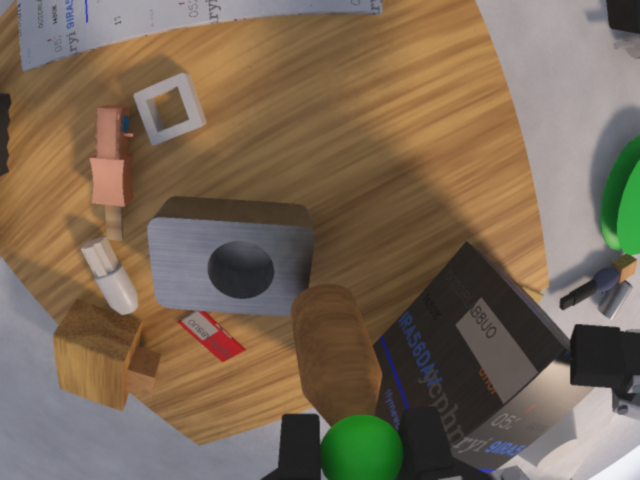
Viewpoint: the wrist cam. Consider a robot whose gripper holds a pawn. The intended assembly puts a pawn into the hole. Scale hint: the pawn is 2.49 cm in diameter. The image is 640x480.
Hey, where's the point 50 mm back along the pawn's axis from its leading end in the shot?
(353, 426)

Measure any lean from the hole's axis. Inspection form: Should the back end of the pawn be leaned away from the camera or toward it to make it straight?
The back end should be leaned 5.3° toward the camera.

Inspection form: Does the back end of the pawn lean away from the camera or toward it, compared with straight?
The back end leans 5.3° away from the camera.

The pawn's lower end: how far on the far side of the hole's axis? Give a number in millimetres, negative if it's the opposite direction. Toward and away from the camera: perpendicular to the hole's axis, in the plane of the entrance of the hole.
10.9

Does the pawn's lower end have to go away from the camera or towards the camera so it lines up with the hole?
towards

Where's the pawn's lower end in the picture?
(323, 308)

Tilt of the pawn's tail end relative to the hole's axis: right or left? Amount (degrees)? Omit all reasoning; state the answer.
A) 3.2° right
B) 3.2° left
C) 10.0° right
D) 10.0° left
A

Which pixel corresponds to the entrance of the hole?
(240, 271)

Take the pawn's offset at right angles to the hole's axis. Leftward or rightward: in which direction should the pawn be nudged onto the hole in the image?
Leftward

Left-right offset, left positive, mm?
-30.6 mm

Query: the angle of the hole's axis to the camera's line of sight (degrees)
31.8°

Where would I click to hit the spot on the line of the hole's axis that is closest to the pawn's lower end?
(238, 286)

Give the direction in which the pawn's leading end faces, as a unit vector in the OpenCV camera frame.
[-0.16, -0.52, 0.84]

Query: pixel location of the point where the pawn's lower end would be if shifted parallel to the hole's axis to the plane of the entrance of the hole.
(320, 292)

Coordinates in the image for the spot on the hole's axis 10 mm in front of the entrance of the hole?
(238, 285)
